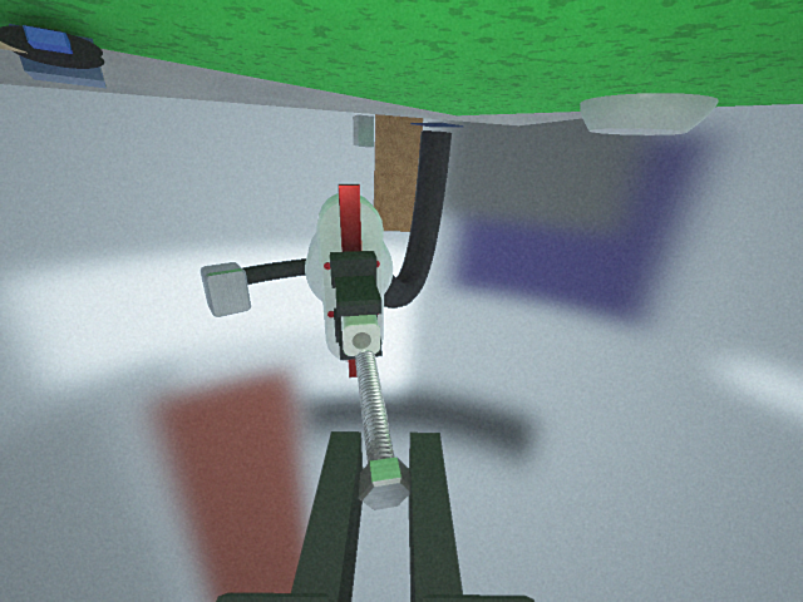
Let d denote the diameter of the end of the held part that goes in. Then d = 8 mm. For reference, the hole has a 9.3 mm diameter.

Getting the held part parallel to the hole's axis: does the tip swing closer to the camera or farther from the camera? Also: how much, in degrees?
Farther, 8 degrees

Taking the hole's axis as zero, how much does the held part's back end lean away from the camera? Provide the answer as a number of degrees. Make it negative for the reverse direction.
8

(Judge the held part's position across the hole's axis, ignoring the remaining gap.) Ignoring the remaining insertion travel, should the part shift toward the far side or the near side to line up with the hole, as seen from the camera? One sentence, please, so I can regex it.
It should shift toward the far side.

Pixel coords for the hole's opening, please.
[361, 340]

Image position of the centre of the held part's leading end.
[365, 357]

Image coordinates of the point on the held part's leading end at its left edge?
[355, 359]

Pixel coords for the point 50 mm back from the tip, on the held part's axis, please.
[384, 480]

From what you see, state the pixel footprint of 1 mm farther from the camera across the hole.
1.8

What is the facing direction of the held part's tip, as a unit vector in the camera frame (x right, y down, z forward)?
[-0.19, -0.52, 0.84]

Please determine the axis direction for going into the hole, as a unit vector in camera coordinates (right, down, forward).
[-0.18, -0.39, 0.90]

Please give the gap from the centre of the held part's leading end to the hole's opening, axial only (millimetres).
30.5 mm

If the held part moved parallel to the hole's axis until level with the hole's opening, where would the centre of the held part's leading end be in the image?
[359, 322]
